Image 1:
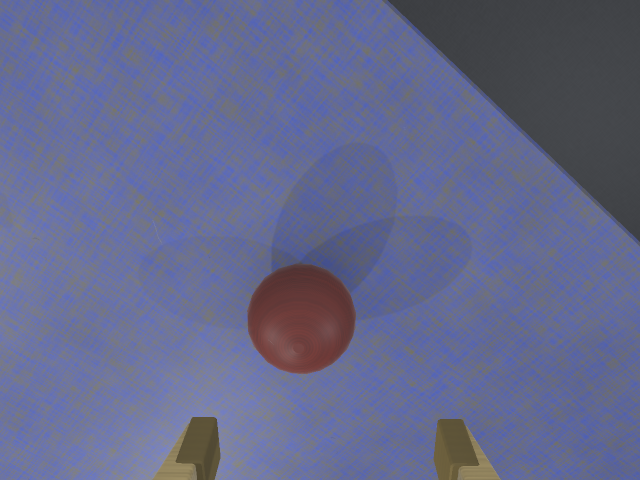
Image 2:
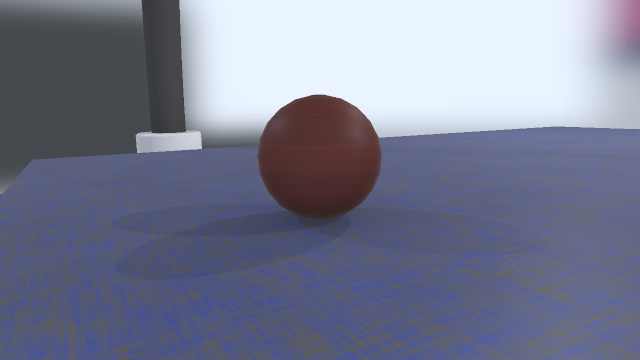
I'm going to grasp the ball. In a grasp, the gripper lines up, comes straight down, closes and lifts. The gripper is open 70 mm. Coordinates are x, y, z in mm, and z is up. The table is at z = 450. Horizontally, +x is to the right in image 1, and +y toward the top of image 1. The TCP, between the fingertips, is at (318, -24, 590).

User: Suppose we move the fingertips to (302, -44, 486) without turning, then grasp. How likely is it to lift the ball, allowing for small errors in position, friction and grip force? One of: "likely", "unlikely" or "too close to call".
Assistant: likely

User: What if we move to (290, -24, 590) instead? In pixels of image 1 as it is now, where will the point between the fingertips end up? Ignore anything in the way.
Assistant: (240, 437)

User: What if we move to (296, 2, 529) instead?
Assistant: (276, 283)

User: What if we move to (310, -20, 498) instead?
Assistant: (310, 296)

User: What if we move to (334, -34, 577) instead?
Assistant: (372, 436)
